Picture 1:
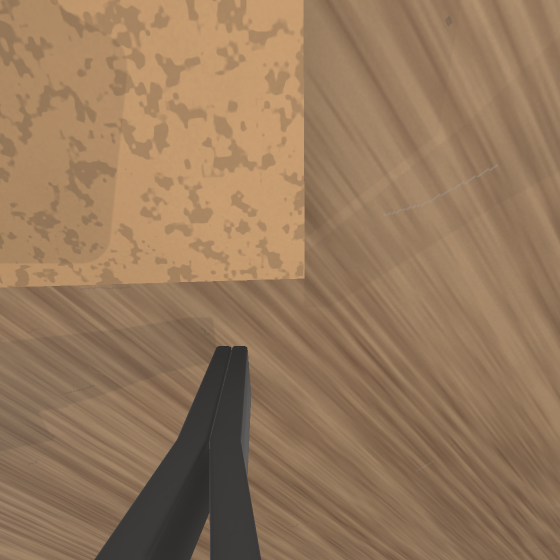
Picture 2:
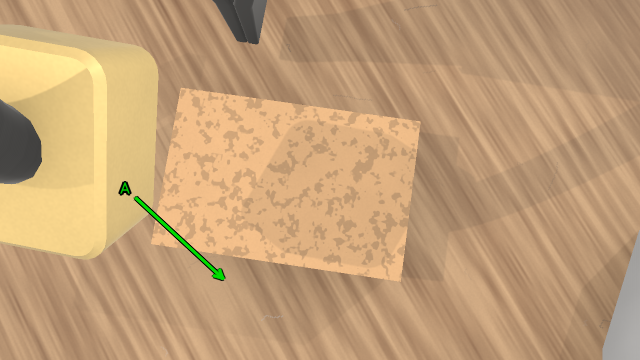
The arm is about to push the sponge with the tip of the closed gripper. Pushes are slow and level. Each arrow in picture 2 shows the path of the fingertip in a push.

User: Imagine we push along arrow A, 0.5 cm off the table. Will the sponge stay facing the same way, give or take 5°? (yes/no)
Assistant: no
